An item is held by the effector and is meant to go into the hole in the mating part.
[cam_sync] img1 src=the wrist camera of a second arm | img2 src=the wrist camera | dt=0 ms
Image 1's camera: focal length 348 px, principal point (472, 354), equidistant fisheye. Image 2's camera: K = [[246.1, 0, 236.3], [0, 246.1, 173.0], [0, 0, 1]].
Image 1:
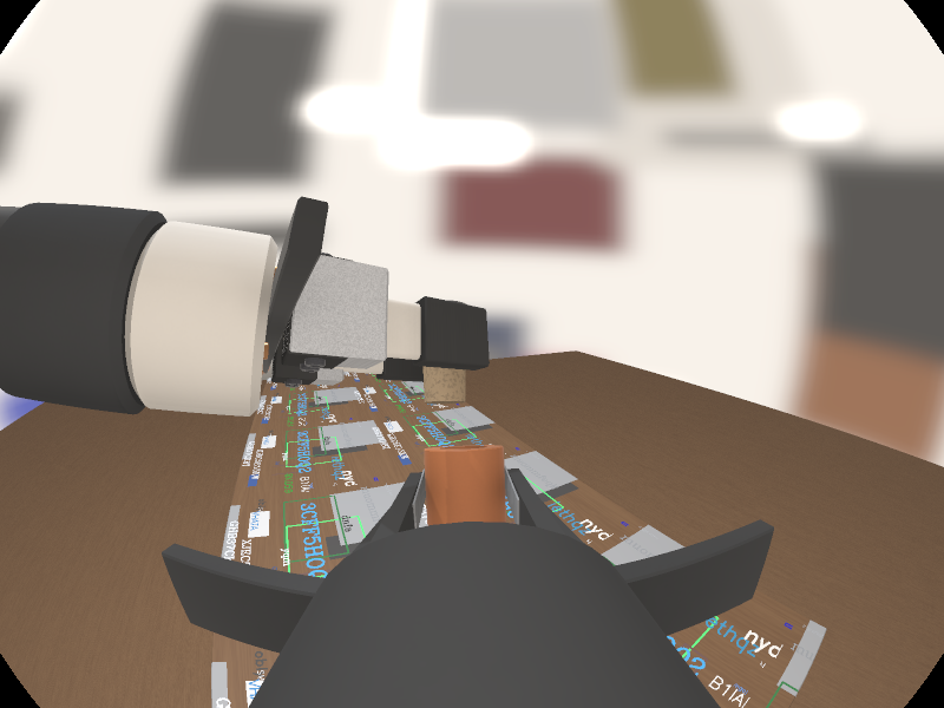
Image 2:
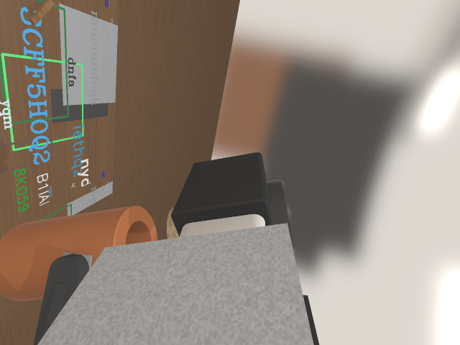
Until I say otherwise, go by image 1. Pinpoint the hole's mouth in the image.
(463, 447)
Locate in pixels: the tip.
(445, 402)
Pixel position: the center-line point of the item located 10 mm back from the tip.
(444, 378)
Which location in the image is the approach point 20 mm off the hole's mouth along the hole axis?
(461, 397)
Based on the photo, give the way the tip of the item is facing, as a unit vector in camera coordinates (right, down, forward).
[0.03, 0.98, -0.21]
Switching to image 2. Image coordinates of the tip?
(176, 230)
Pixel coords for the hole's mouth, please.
(139, 245)
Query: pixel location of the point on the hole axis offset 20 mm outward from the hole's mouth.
(188, 238)
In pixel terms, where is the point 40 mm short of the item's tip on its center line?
(288, 215)
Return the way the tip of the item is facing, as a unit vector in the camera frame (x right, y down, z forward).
[-0.98, 0.15, 0.11]
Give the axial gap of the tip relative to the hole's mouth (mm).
19 mm
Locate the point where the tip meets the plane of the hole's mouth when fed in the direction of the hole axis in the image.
(128, 237)
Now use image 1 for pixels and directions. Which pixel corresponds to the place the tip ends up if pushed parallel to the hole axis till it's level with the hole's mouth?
(446, 447)
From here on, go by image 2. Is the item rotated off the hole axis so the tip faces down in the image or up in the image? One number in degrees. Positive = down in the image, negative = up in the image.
-0.2
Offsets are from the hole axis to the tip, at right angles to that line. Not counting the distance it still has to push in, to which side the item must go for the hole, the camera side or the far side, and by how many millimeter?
To the far side, 7 mm.
